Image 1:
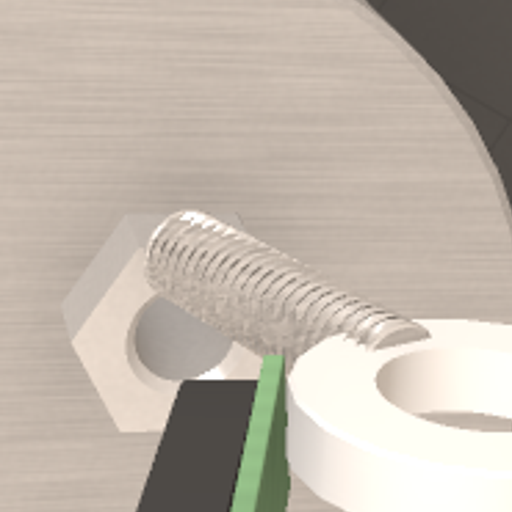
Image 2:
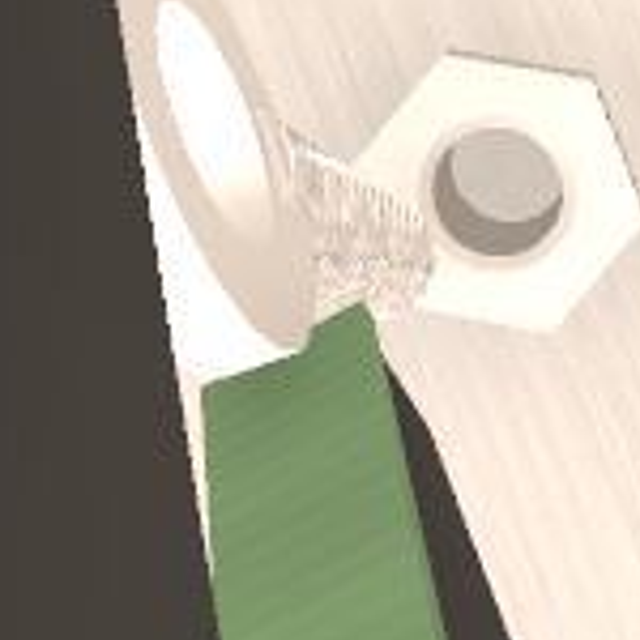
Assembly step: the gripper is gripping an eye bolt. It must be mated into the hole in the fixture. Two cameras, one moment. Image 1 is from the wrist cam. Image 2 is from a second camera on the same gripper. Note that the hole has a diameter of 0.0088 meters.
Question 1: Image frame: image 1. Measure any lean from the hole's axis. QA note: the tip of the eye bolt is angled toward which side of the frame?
Left
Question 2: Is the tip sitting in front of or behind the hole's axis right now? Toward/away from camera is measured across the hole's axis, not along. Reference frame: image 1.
in front
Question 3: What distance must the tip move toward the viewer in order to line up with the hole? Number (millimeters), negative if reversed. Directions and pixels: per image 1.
-9
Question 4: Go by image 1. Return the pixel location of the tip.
(181, 252)
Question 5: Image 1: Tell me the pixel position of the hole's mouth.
(187, 339)
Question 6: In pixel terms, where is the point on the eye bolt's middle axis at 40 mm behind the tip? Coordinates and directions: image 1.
(496, 433)
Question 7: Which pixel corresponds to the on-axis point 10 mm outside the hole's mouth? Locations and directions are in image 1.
(210, 395)
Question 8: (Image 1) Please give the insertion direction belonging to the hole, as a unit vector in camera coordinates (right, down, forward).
[-0.30, -0.23, 0.93]
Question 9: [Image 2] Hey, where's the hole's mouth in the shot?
(496, 193)
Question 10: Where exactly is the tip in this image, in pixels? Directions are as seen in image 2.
(382, 261)
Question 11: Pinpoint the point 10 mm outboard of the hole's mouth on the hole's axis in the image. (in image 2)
(489, 210)
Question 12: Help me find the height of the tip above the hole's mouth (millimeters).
1 mm
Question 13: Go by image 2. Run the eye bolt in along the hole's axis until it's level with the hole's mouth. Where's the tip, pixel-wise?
(384, 258)
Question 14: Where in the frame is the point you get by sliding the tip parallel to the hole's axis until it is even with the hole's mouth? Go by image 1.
(178, 245)
